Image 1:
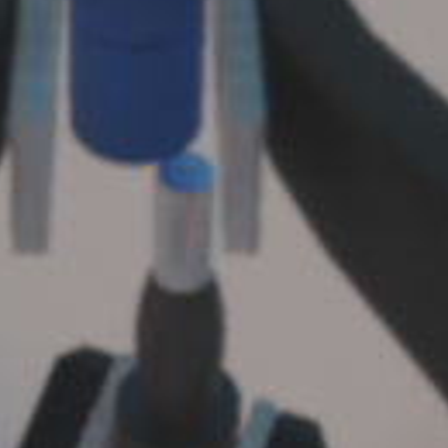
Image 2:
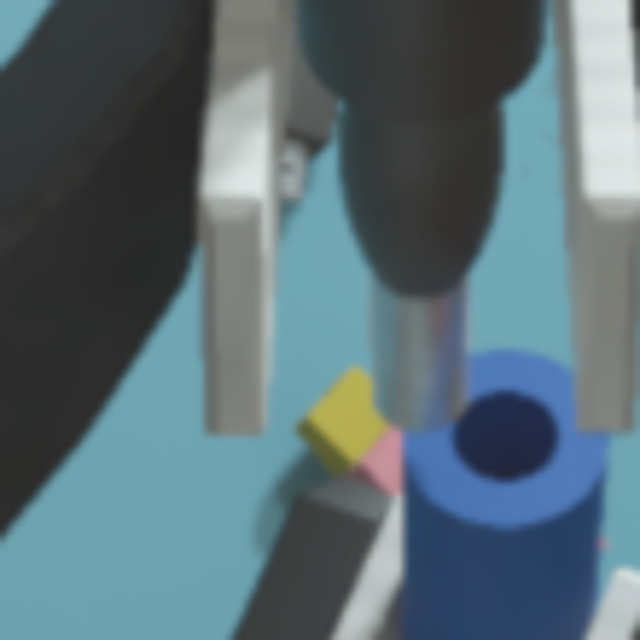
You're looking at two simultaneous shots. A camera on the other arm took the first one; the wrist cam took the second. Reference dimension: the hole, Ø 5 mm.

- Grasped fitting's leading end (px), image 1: (185, 172)
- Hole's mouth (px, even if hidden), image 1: (135, 117)
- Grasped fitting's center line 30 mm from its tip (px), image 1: (177, 433)
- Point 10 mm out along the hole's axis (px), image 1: (134, 214)
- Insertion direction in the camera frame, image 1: [0.04, -0.78, -0.62]
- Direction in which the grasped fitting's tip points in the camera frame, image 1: [0.04, -0.78, -0.62]
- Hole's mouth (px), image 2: (505, 435)
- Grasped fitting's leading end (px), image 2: (419, 395)
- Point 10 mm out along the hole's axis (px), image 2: (510, 308)
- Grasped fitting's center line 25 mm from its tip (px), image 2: (422, 43)
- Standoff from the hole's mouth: 3.7 mm
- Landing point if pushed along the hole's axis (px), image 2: (419, 440)
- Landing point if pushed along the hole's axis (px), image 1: (186, 135)
